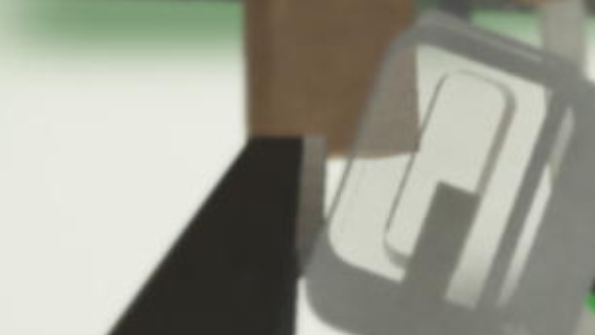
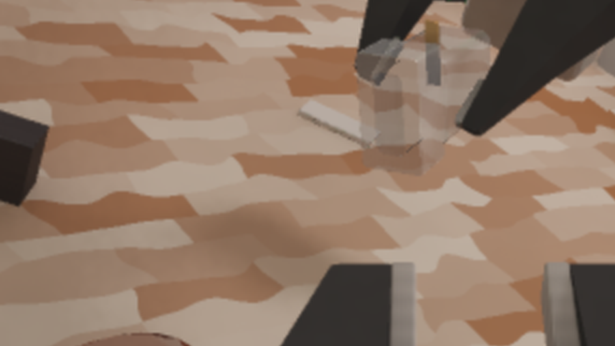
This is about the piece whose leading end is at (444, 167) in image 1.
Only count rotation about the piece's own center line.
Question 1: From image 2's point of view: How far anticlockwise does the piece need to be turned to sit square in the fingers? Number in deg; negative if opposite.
-20

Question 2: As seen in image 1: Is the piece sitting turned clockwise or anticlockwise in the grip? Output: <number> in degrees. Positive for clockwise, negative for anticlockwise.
20

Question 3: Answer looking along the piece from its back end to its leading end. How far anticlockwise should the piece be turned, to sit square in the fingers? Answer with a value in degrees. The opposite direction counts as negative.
20

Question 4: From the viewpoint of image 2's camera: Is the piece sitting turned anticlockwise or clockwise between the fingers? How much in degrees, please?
20° anticlockwise
